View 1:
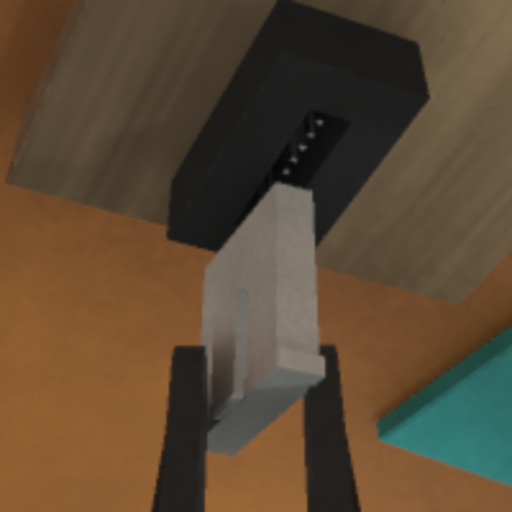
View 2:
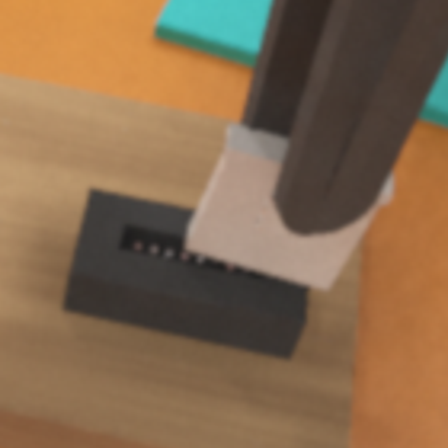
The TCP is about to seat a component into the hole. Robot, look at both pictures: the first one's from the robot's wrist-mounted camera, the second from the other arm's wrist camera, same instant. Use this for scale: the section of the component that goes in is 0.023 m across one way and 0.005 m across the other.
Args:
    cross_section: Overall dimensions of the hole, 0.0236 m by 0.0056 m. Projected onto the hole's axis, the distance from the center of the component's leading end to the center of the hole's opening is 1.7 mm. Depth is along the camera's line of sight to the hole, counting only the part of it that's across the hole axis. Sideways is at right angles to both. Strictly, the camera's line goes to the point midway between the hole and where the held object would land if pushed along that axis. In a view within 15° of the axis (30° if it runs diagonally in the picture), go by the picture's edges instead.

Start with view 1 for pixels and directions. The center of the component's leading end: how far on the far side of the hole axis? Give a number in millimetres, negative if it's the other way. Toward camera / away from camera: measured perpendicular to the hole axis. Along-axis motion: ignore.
+8.6
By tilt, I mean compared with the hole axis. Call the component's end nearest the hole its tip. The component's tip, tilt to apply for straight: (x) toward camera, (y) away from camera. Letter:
y
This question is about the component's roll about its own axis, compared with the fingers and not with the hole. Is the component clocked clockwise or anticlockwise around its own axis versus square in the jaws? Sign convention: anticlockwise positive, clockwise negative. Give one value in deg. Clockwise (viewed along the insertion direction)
-24
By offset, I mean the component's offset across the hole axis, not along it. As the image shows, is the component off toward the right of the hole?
No
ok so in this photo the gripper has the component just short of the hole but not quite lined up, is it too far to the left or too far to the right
too far to the left
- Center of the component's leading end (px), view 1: (255, 230)
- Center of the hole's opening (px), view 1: (290, 175)
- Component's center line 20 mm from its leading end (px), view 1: (254, 391)
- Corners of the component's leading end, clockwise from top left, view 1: (275, 180), (312, 190), (238, 274), (204, 267)
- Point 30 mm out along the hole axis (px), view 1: (300, 415)
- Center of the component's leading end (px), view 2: (257, 259)
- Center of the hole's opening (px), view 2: (194, 251)
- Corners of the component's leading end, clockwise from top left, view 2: (189, 227), (328, 269), (326, 291), (185, 250)
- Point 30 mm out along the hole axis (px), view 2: (236, 113)
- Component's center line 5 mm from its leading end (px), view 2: (268, 238)
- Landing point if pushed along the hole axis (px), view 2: (254, 266)
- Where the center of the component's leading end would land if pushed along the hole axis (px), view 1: (255, 219)
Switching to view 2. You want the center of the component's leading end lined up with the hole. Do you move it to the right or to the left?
Left
